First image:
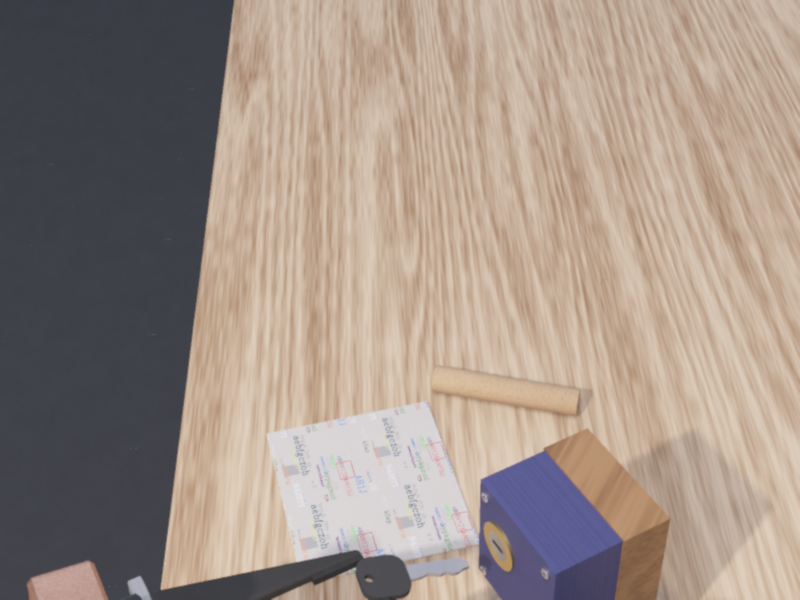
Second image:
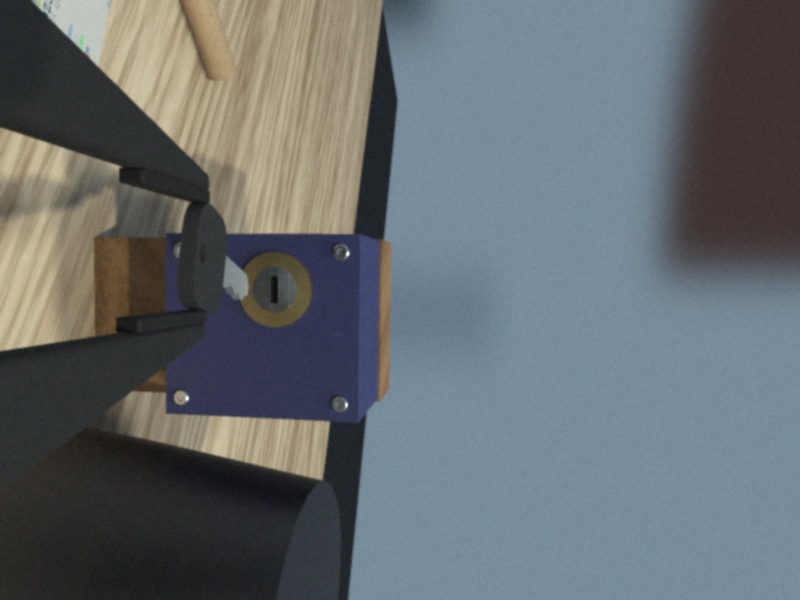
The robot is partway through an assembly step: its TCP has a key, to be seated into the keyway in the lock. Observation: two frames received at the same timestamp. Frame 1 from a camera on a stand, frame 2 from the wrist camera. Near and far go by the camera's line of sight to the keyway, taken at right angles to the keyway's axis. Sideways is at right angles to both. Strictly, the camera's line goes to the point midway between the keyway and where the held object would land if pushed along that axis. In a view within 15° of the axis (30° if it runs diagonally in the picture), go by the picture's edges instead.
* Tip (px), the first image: (468, 565)
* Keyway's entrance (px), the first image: (497, 546)
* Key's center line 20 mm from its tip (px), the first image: (424, 571)
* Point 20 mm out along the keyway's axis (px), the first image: (457, 565)
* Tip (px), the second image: (244, 290)
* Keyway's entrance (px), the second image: (274, 289)
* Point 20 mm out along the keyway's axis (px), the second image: (246, 291)
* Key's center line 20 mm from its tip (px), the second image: (226, 276)
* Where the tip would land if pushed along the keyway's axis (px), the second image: (264, 289)
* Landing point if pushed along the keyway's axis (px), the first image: (497, 551)

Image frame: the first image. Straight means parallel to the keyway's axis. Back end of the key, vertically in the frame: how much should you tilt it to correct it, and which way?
15°, down

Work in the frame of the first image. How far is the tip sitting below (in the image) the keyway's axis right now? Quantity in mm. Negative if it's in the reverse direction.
1.7

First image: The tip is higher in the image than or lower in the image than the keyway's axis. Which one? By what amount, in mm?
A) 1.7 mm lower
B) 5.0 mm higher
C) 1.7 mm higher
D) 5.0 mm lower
A

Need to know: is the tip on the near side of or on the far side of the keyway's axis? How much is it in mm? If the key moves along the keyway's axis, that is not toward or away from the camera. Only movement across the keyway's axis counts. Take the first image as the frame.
Far side, 2.5 mm

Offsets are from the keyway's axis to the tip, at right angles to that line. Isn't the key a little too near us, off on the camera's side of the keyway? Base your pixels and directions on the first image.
No
